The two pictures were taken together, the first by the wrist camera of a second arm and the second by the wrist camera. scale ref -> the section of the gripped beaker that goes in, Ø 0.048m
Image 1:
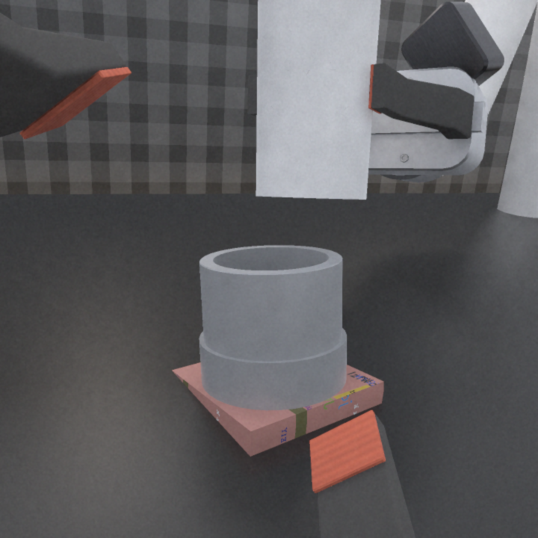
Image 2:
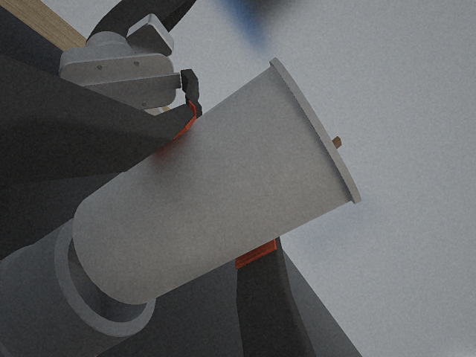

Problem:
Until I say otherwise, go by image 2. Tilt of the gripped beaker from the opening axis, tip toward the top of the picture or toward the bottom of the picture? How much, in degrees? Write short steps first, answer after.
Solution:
Tip at (127, 244)
50 mm back along its center line: (229, 182)
If it were straight, that would be at (230, 179)
The difference has a component of 2.5 px toward the bottom of the picture
At about 2.71 px/mm, that's 2.5 / 2.71 = 0.9 mm
Its tail end leans asin(0.9 / 50) = 1° that way, so its tip points toward the top of the picture
Final answer: 1° up

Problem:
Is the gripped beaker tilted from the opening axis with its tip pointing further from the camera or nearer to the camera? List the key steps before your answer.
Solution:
Tip at (127, 244)
50 mm back along its center line: (229, 182)
If it were straight, that would be at (230, 179)
The difference has a component of 2.2 px nearer to the camera
At about 0.48 px/mm, that's 2.2 / 0.48 = 4.6 mm
Its tail end leans asin(4.6 / 50) = 5° that way, so its tip points further from the camera
Final answer: further

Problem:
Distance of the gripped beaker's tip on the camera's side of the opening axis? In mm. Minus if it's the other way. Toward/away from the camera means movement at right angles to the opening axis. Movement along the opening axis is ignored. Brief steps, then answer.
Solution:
Image 2: tip at (127, 244), opening at (113, 269)
Image 1: tip at (310, 197), opening at (270, 257)
Let g be the gap along the axis, d the offset away from image 2's camera, and s the offset downward in image 2
s ≈ -6.3 mm
In image 2 it looks 8.6 mm out along the axis: 0.8 g + 0.59 d + 0.01 s = 8.6
In image 1 it looks 25.9 mm out along the axis: 0.98 g - 0.14 d + 0.15 s = 25.9
Solving: g = 24.7 mm, d = -18.8 mm
Final answer: 18.8
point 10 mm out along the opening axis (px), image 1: (270, 234)
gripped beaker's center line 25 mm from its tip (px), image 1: (313, 139)
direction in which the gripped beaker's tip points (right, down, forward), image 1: [-0.03, 0.99, 0.14]
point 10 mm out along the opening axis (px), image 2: (130, 259)
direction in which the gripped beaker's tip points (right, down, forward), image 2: [-0.83, 0.50, 0.24]
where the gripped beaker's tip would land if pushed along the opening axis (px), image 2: (80, 273)
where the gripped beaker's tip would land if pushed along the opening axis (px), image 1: (311, 253)
